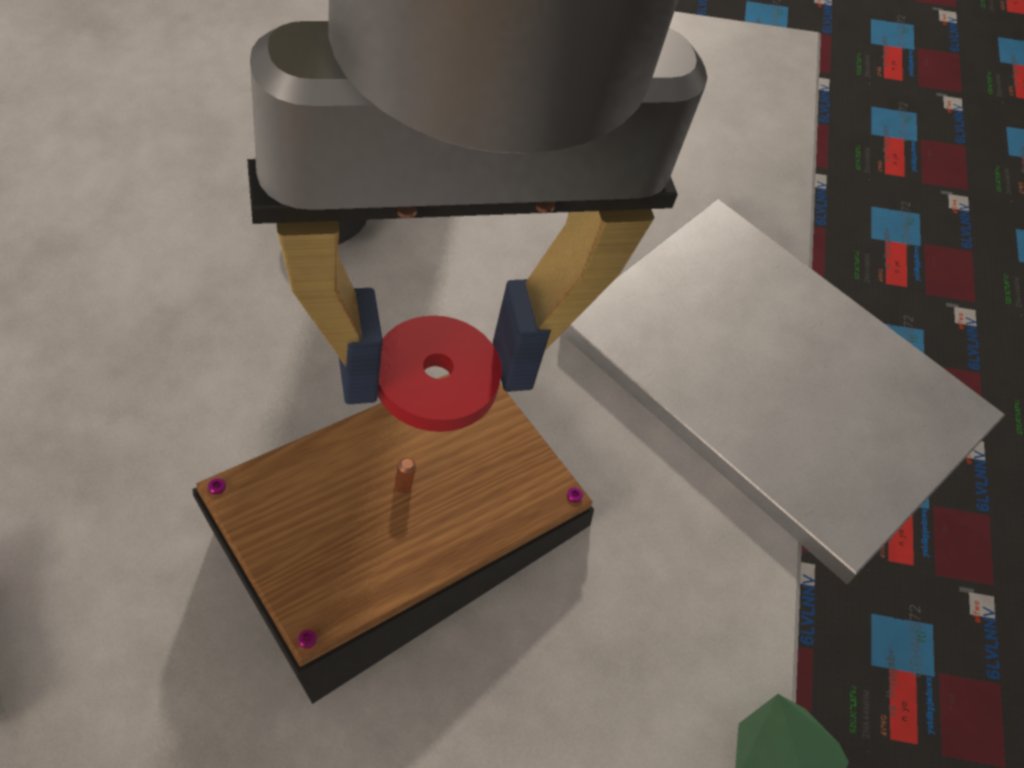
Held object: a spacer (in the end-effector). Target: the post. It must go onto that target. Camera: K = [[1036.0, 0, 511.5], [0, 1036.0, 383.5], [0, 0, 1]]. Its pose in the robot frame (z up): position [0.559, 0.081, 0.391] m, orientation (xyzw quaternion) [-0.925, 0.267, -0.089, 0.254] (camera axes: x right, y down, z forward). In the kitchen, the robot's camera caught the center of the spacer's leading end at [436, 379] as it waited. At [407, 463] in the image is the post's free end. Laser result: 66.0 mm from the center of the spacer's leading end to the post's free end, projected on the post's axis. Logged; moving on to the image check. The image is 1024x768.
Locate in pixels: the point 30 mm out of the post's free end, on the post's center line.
[416, 416]
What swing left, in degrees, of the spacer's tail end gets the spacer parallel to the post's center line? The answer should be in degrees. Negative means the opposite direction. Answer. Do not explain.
-1.2
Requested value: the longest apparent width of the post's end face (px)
11 px
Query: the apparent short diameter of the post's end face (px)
9 px
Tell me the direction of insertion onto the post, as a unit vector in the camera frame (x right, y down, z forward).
[-0.18, 0.60, 0.78]
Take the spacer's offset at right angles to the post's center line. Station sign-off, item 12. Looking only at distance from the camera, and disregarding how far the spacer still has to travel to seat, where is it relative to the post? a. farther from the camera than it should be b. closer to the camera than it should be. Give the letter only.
b
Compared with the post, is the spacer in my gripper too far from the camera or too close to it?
It's too close to the camera.
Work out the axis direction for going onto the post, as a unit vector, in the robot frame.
[-0.19, -0.01, -0.98]
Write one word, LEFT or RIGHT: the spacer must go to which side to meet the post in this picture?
LEFT
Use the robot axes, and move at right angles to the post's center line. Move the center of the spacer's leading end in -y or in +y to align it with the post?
+y
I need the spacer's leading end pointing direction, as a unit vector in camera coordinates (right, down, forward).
[-0.16, 0.56, 0.81]
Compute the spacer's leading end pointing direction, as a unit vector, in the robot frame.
[-0.14, 0.02, -0.99]
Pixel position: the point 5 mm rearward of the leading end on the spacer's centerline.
[437, 369]
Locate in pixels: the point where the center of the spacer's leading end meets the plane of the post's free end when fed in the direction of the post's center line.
[413, 488]
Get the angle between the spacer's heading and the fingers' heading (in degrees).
0.0°
